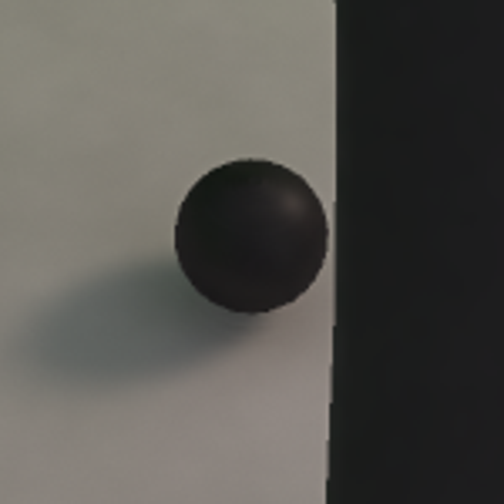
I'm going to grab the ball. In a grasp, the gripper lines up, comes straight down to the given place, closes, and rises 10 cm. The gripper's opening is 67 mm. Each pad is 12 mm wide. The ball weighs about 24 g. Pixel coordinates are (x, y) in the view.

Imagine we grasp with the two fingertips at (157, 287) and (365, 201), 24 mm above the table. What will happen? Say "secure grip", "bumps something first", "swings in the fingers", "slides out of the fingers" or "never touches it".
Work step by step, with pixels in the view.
Way in: clear.
The fingers overlap it by 18 mm from their tips.
Width at the pads: 41 mm
Once gripped, the pads press on it about 10° from head-on.
Weight: about 24 g
Center of mass: (251, 236), 6 mm horizontally from the middle of where it's gripped
The pads can hold that.
Answer: secure grip
